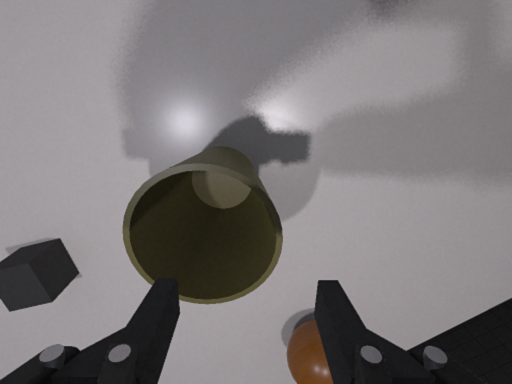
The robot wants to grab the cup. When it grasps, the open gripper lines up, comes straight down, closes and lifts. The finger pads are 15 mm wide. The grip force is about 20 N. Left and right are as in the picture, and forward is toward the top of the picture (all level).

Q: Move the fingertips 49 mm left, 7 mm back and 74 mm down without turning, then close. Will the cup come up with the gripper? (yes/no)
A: yes
